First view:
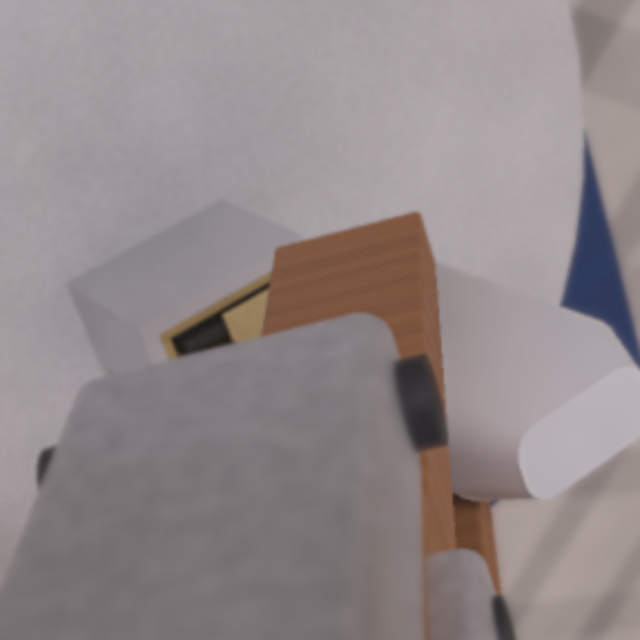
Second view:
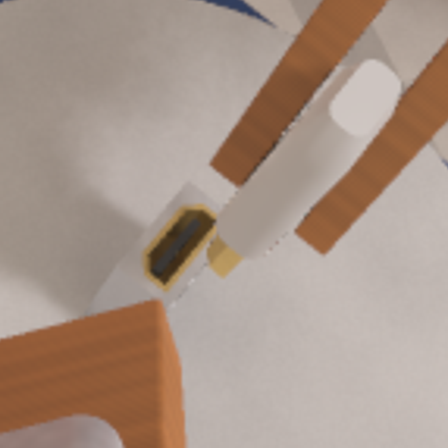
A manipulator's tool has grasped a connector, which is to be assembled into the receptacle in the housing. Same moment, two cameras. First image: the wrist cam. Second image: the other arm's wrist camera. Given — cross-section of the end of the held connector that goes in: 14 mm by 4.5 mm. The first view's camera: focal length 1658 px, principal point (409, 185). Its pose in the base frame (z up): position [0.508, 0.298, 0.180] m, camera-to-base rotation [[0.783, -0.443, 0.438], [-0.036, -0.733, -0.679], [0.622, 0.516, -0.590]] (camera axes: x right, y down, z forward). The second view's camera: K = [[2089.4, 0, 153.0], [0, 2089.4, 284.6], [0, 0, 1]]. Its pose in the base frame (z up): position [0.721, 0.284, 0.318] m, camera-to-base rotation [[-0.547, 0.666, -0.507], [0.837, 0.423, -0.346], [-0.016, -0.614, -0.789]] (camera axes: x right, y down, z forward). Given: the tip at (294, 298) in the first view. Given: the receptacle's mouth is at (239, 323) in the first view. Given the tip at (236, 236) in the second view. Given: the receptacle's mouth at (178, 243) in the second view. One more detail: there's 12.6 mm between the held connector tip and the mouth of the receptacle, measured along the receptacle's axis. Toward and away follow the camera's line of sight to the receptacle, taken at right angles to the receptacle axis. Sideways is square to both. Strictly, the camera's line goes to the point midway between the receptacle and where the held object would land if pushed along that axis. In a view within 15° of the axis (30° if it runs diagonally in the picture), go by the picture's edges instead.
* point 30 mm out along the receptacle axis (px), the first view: (411, 419)
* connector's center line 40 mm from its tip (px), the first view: (568, 423)
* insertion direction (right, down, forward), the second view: [-0.30, 0.41, 0.86]
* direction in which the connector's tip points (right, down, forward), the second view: [-0.34, 0.39, 0.86]
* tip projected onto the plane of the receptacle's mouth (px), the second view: (207, 273)
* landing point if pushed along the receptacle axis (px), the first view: (228, 265)
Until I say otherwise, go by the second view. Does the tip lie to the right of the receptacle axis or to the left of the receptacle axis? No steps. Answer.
right
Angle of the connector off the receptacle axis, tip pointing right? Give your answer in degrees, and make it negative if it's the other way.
-3
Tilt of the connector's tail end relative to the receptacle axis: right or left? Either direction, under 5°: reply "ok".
ok
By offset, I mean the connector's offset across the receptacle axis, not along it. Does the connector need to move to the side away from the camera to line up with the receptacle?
Yes
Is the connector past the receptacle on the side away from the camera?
No
